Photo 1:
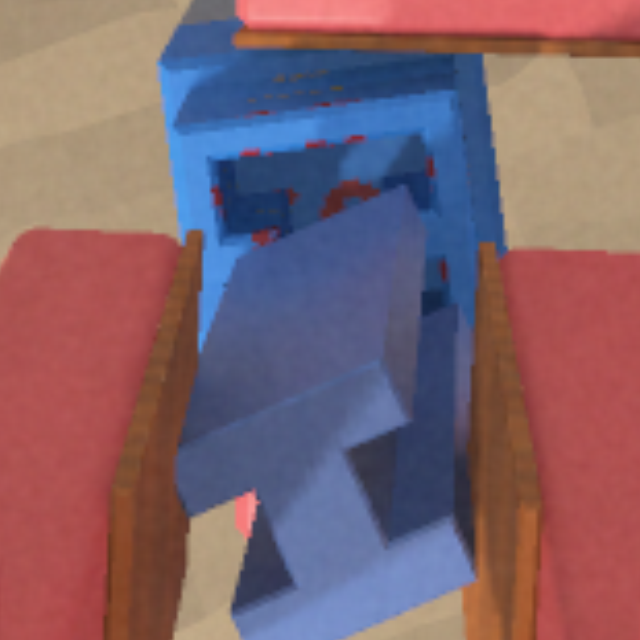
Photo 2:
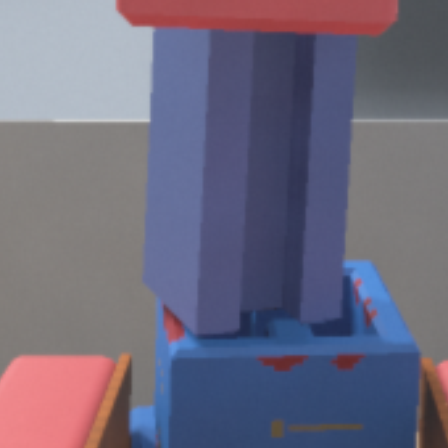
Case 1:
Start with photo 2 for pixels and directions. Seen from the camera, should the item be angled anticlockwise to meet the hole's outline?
No
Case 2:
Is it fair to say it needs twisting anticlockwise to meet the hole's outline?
No
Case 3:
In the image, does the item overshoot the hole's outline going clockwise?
No.
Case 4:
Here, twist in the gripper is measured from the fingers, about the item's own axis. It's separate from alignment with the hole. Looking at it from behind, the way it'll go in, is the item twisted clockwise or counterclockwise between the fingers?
counterclockwise
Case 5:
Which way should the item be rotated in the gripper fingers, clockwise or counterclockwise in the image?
Clockwise
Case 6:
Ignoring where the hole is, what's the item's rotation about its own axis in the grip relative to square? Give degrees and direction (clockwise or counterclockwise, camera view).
26.8° counterclockwise
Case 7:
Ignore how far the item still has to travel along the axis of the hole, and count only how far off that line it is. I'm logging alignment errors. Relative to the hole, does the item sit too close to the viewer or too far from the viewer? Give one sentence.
It sits too close to the viewer.
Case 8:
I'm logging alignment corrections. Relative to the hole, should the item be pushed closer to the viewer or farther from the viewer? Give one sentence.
It should be pushed farther from the viewer.
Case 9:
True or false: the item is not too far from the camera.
True
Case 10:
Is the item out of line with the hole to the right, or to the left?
left
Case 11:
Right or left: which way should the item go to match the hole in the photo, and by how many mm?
Right, 2 mm
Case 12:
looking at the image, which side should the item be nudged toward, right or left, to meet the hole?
right
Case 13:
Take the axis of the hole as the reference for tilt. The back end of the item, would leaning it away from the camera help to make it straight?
No
